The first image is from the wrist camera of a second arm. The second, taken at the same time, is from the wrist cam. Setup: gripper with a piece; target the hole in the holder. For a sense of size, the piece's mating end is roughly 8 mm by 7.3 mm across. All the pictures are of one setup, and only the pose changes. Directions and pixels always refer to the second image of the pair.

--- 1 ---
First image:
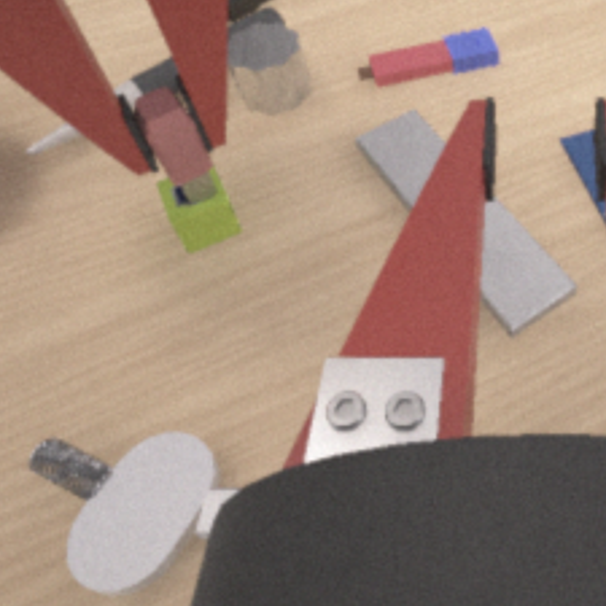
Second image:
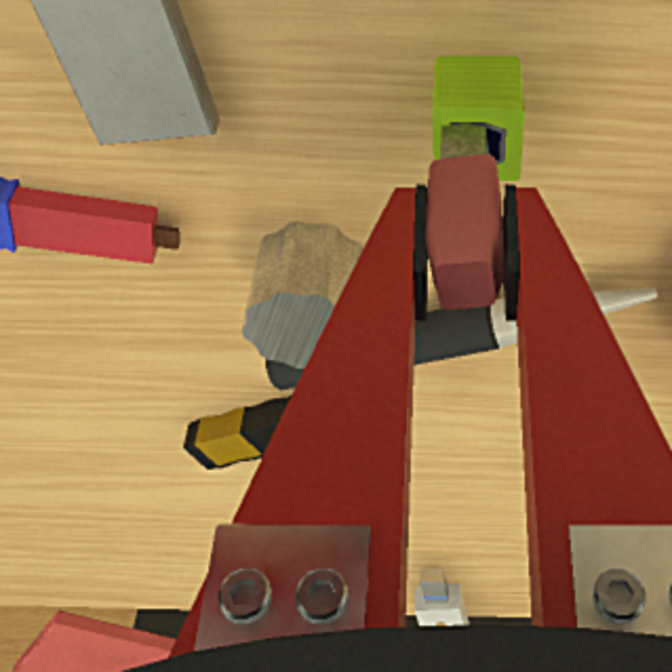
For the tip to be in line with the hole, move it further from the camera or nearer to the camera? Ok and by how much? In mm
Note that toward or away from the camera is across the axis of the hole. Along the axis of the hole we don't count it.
further, 1.2 mm

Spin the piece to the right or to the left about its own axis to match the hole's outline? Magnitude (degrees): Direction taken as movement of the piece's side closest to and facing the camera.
right, 8 deg
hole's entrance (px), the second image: (477,145)
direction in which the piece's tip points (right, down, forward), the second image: [0.01, -0.64, 0.77]

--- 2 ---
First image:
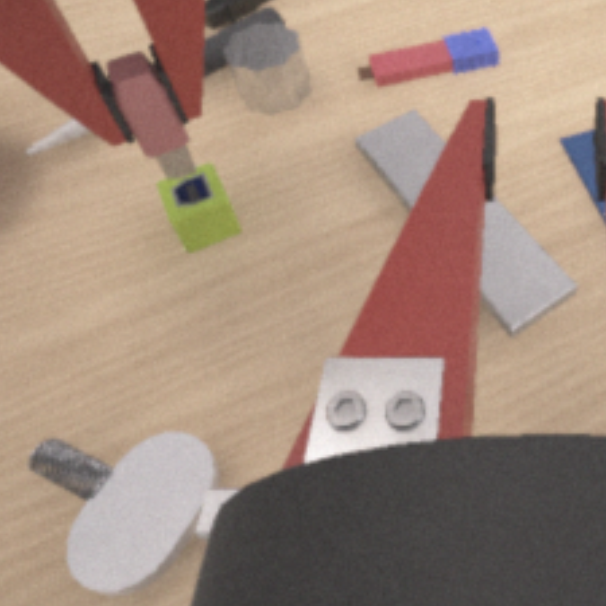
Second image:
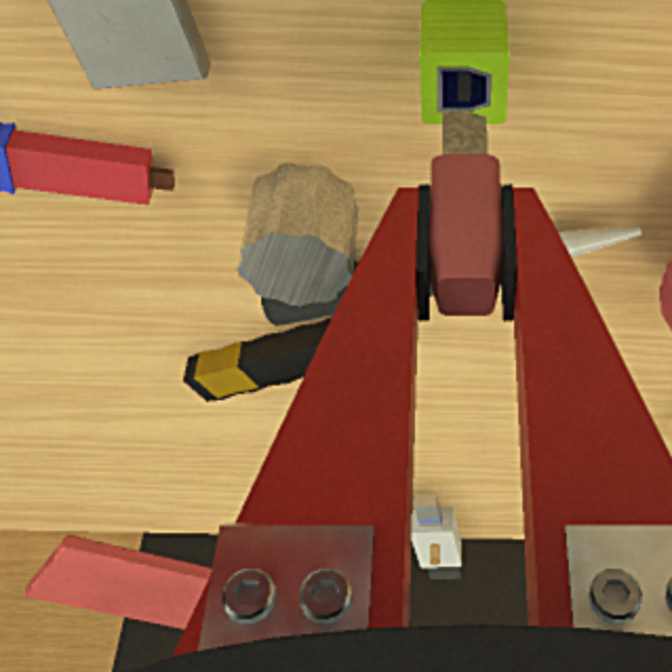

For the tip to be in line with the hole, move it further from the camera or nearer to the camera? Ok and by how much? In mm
0.0 mm

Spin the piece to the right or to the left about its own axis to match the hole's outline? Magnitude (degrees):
0 deg
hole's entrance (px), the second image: (464,90)
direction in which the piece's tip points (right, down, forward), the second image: [0.00, -0.75, 0.66]

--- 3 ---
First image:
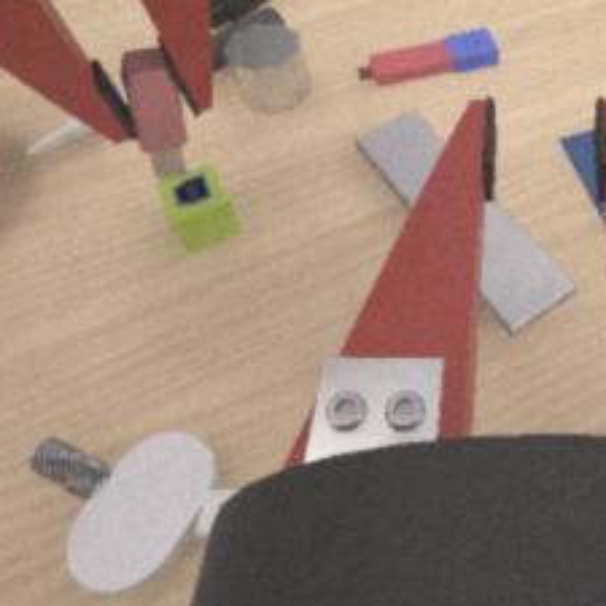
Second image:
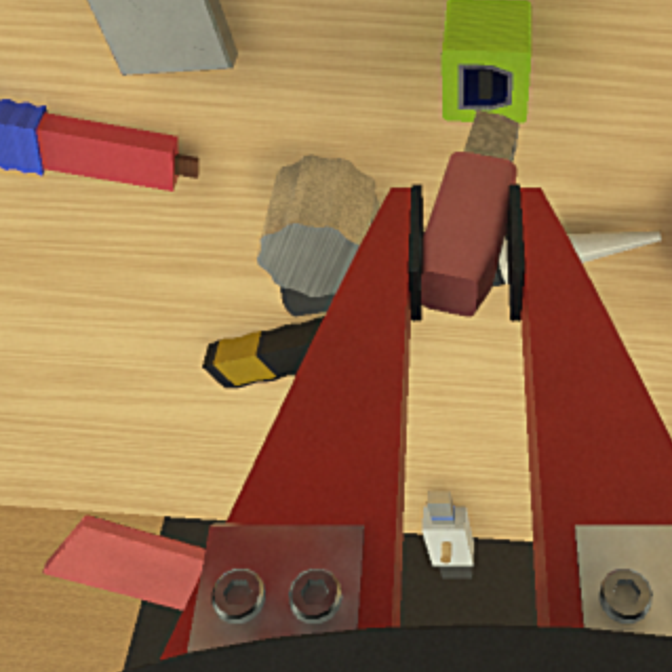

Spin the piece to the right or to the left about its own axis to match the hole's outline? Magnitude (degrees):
left, 2 deg
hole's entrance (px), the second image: (485,88)
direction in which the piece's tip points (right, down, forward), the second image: [0.22, -0.73, 0.65]

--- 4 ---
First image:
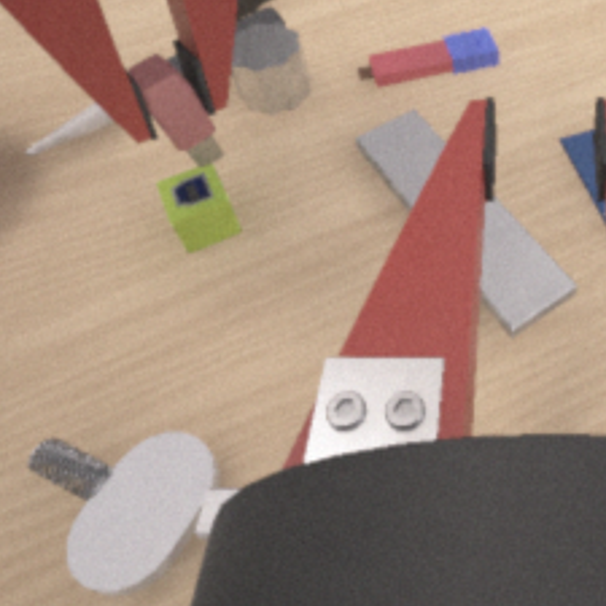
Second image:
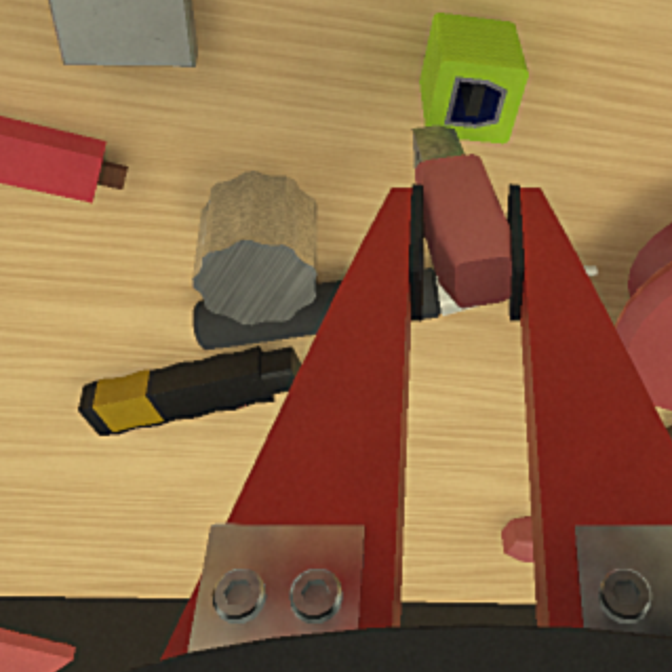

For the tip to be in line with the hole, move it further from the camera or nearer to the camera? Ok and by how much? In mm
nearer, 2.1 mm

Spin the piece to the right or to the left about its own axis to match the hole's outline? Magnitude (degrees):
right, 12 deg
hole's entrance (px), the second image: (476,103)
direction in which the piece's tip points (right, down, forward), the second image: [-0.21, -0.62, 0.76]

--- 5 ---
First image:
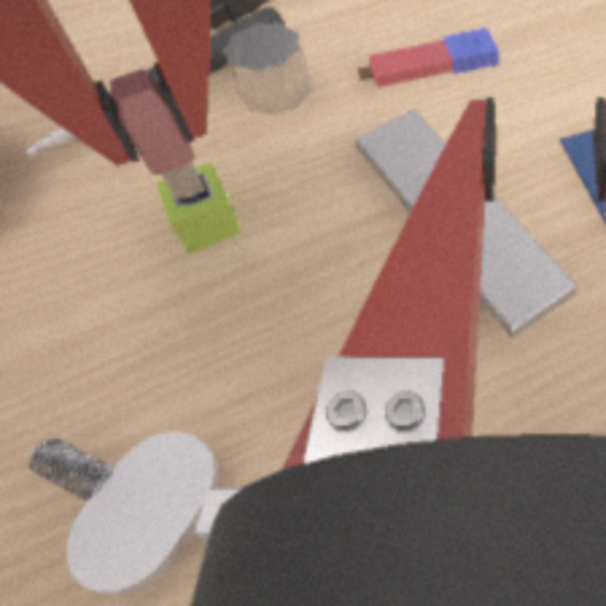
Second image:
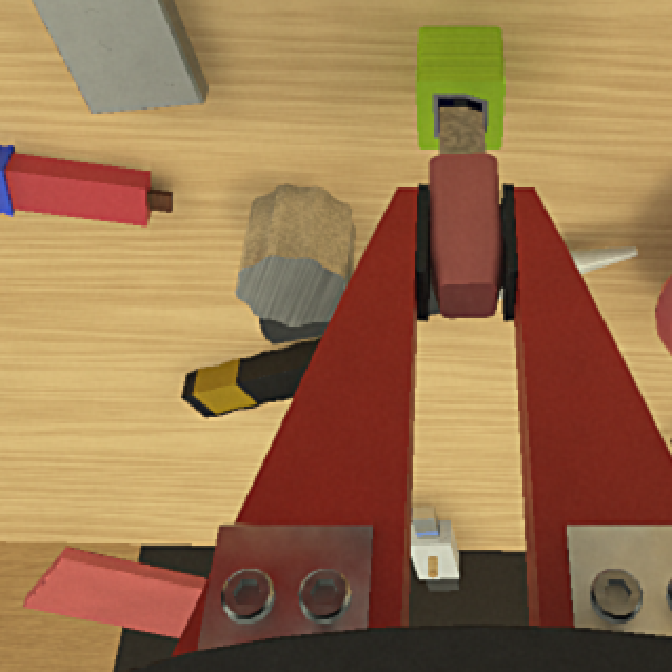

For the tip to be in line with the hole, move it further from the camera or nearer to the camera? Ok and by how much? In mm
further, 4.8 mm

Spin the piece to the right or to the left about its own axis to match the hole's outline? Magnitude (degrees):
right, 1 deg
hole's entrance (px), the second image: (460,116)
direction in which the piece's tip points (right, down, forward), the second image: [-0.02, -0.79, 0.62]

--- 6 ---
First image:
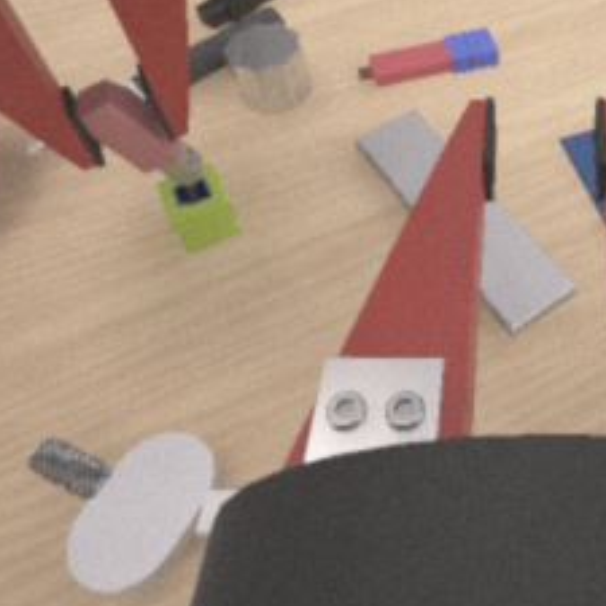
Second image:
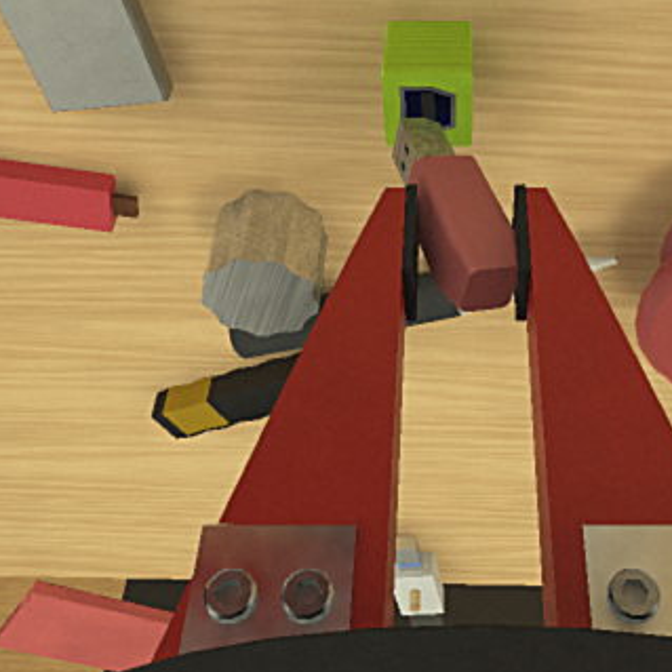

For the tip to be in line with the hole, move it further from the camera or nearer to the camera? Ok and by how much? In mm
nearer, 1.0 mm

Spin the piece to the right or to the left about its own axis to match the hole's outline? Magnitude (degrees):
left, 13 deg
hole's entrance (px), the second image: (428,110)
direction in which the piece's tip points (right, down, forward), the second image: [-0.33, -0.68, 0.66]
